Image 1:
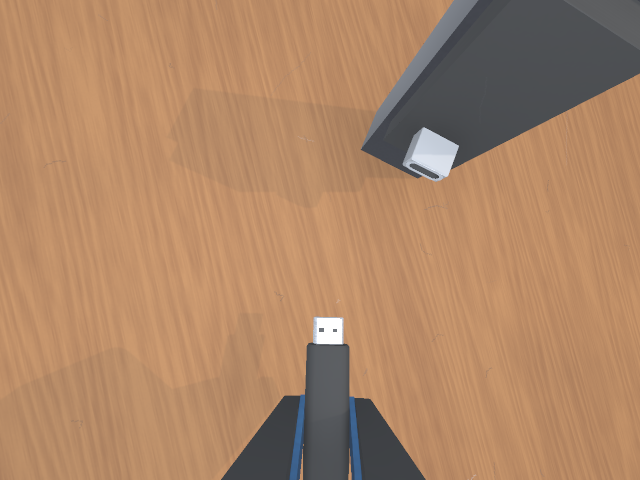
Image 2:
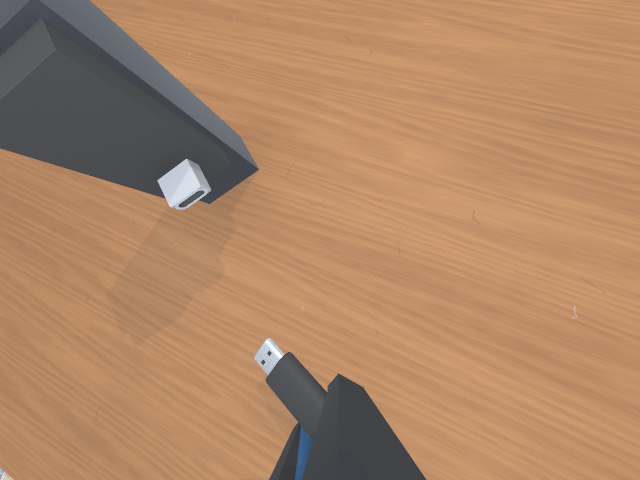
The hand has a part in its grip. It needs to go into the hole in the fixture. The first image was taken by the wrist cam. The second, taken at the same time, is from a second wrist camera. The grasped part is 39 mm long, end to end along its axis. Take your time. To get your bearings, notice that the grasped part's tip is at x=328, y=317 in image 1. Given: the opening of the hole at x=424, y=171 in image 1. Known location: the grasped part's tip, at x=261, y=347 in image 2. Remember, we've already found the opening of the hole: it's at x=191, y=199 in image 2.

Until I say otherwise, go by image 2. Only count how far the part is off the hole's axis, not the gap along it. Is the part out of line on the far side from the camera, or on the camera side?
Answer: On the far side from the camera, 12.0 mm.

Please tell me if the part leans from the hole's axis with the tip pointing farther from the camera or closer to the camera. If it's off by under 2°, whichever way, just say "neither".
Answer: farther

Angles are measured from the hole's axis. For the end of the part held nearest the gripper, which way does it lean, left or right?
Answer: right

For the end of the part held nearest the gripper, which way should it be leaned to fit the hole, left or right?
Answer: left

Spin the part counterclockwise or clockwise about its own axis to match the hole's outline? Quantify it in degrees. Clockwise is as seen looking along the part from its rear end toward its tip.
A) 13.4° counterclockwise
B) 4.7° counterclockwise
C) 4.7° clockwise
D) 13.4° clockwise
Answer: D
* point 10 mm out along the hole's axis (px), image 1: x=411, y=205
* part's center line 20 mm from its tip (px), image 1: x=327, y=397
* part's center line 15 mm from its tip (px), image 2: x=297, y=388
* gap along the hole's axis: 45.3 mm
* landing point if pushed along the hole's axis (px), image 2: x=197, y=217
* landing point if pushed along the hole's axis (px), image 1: x=386, y=172
